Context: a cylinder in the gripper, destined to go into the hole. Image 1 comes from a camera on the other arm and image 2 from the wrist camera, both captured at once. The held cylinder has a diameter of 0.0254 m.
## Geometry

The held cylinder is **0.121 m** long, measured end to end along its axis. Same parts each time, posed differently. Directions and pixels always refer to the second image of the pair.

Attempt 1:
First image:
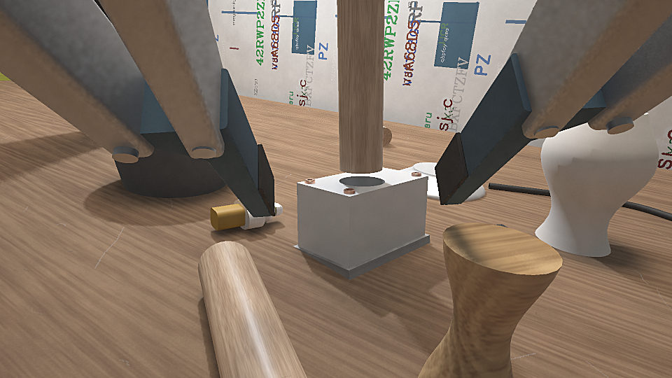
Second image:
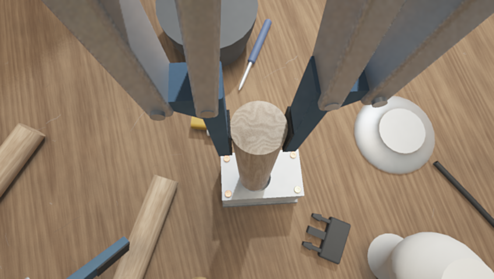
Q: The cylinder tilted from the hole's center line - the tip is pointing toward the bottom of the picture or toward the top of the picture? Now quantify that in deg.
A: 0°

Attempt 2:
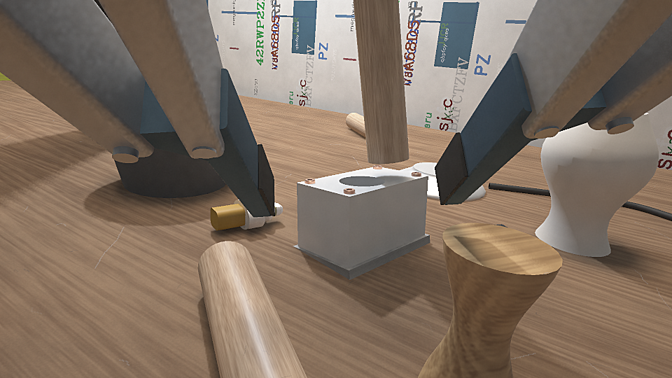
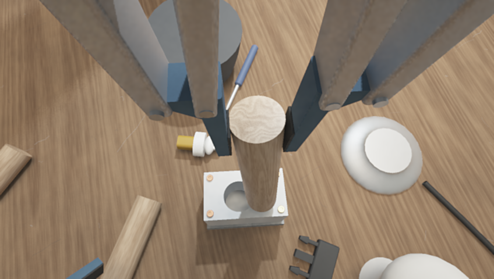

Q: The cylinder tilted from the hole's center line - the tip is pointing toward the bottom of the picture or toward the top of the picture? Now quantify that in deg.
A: down, 4°

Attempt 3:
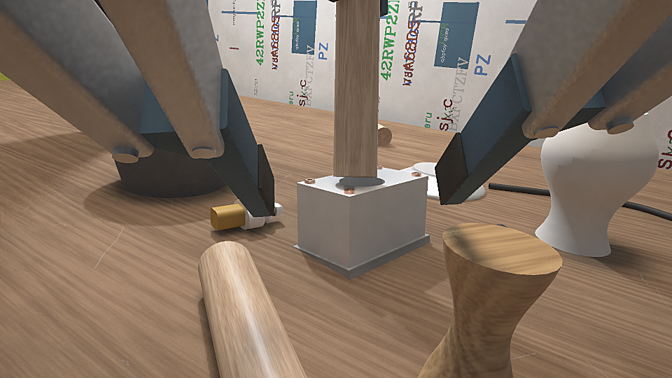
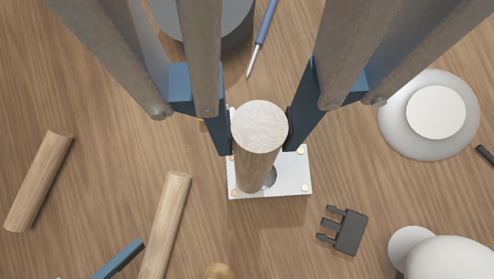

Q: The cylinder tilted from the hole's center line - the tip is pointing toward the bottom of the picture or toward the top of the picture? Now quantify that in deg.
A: down, 11°

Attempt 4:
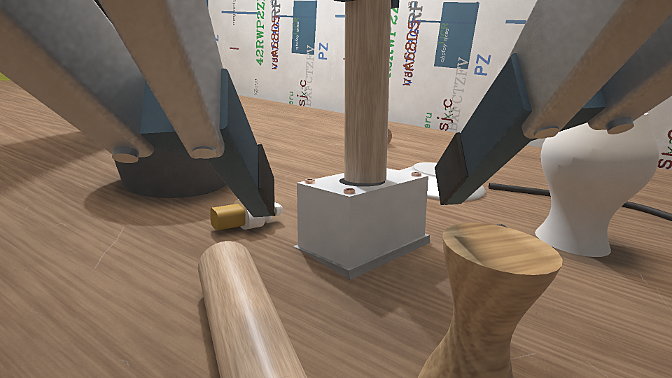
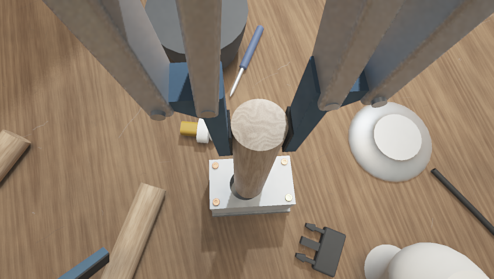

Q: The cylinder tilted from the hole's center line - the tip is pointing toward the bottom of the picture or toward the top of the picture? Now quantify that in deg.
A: down, 1°

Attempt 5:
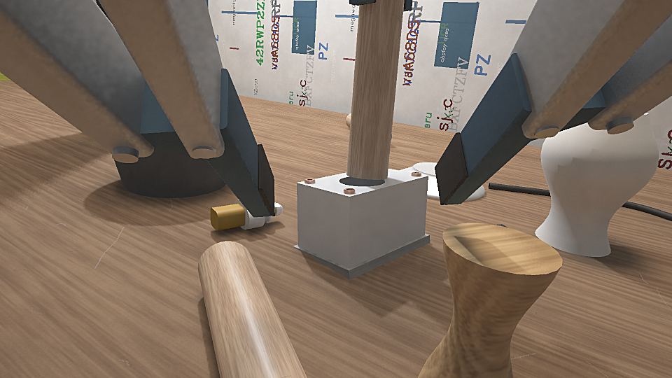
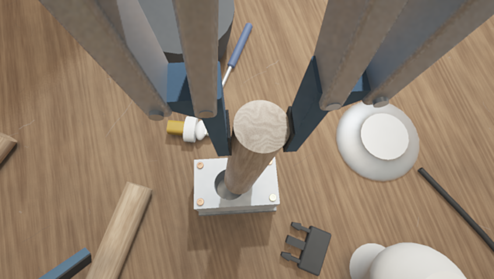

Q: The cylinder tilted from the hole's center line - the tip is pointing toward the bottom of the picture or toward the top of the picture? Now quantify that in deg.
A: 0°

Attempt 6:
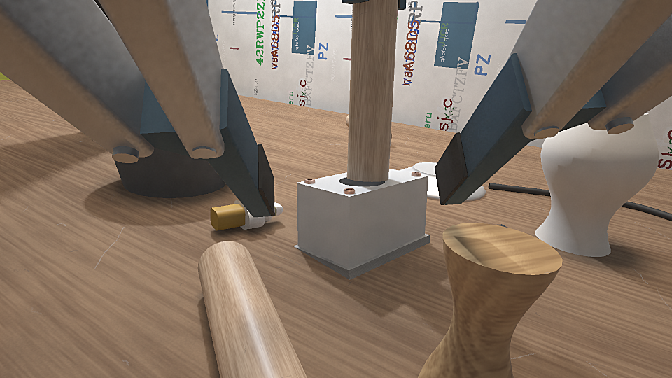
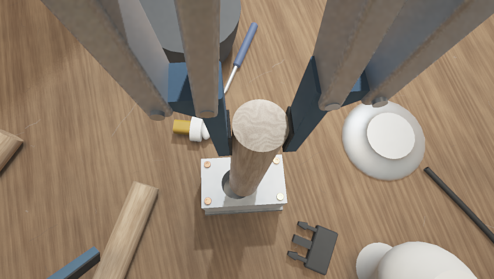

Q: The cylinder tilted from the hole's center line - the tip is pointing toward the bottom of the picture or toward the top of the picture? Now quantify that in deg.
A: down, 1°
